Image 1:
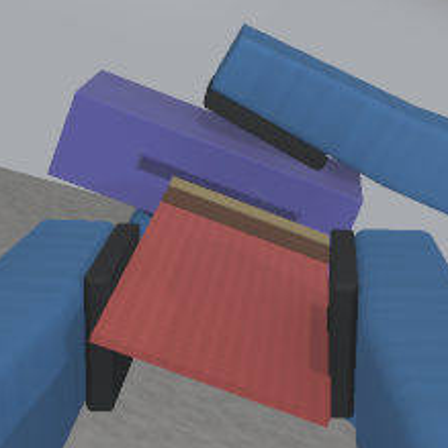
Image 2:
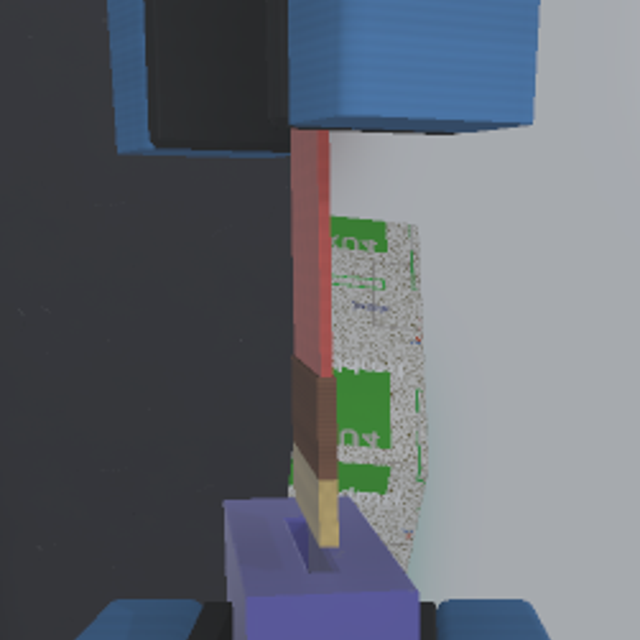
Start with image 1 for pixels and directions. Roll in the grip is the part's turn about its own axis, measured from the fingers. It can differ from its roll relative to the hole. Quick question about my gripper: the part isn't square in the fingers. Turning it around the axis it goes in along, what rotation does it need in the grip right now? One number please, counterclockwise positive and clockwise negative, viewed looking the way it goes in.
20°
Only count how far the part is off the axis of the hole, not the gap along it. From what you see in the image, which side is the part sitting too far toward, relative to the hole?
The right
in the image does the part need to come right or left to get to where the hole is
left
